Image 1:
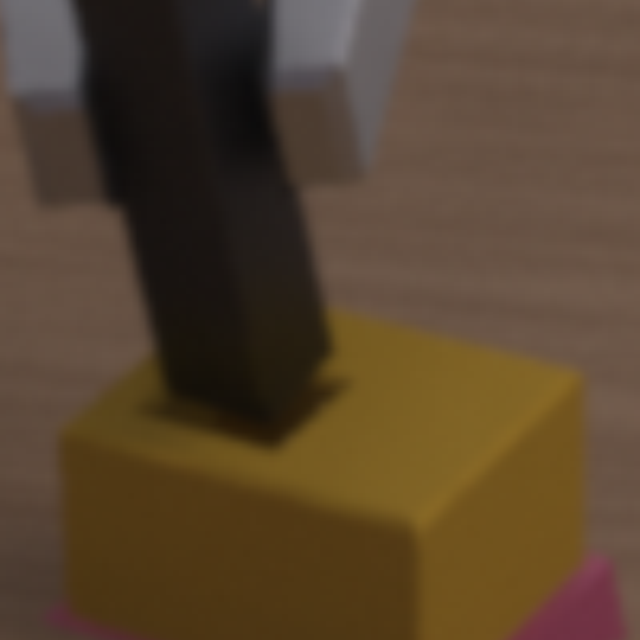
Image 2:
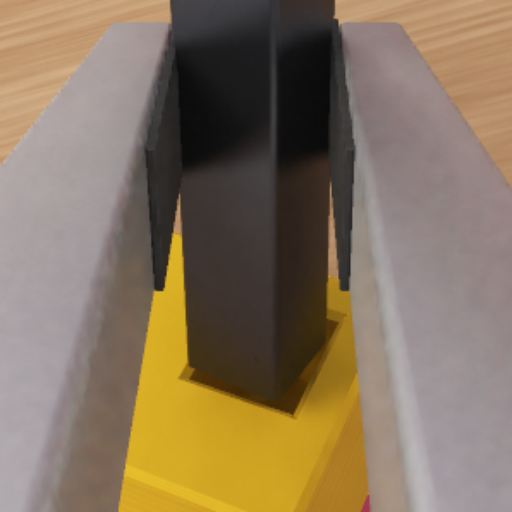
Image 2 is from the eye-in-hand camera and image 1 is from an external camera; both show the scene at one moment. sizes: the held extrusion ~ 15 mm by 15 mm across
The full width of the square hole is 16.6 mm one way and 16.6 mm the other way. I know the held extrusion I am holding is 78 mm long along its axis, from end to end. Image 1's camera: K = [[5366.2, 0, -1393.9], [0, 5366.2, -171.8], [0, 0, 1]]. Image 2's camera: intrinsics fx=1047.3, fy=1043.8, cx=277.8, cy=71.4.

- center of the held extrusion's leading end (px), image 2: (258, 351)
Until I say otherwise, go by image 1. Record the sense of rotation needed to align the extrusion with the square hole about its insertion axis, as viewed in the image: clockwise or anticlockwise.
anticlockwise
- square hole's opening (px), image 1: (243, 396)
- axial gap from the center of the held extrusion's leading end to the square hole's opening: 2.2 mm
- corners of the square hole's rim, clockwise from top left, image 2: (238, 288), (338, 317), (292, 410), (187, 374)
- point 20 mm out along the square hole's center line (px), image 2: (245, 255)
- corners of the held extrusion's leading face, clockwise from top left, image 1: (228, 312), (339, 348), (270, 428), (159, 391)
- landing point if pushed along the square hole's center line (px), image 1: (249, 386)
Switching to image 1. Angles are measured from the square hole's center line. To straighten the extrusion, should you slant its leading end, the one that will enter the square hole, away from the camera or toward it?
toward
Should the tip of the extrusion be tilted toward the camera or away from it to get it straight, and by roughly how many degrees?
Toward the camera, 13°
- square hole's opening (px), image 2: (264, 345)
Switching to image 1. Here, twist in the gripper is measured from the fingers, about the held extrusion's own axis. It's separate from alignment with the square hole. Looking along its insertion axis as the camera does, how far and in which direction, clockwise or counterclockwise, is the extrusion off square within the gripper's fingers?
It's 30° clockwise off square in the fingers.
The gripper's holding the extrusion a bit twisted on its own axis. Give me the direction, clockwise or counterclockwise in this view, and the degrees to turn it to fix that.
Counterclockwise, 30°
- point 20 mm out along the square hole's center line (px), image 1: (237, 248)
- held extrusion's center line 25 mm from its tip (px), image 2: (256, 204)
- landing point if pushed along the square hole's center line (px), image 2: (260, 360)
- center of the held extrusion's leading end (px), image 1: (249, 370)
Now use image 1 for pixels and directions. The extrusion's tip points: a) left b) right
b
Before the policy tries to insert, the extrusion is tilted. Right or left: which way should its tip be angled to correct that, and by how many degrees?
Left, 8 degrees
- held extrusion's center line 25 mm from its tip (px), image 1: (212, 212)
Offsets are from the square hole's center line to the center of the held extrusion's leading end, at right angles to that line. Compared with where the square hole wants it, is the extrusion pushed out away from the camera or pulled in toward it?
Pushed out
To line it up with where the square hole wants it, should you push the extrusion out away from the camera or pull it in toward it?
Pull in
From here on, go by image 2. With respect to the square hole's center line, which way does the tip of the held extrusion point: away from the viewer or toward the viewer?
toward
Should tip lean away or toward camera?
away
